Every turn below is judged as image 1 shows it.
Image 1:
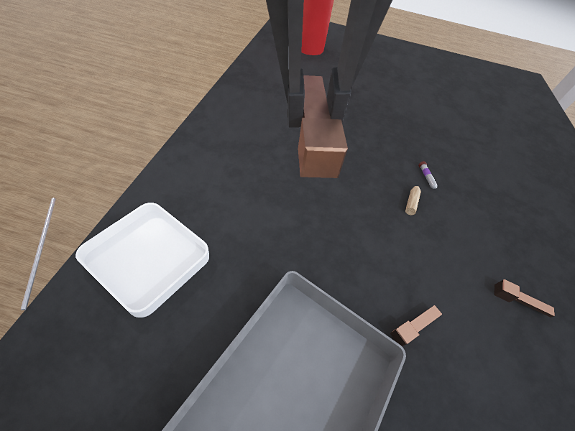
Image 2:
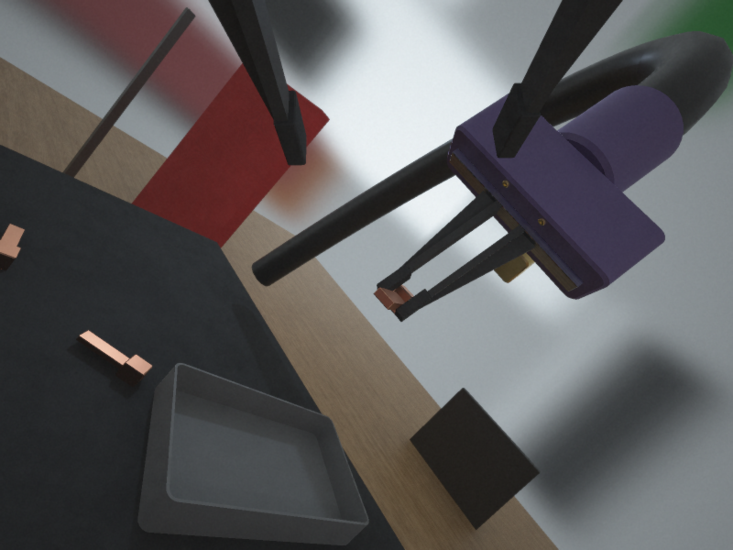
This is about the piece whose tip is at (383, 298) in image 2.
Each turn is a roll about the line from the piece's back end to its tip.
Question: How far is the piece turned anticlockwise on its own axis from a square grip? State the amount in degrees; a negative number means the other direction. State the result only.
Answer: -5
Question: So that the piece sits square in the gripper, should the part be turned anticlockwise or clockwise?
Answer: Anticlockwise
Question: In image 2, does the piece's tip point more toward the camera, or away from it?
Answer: Toward
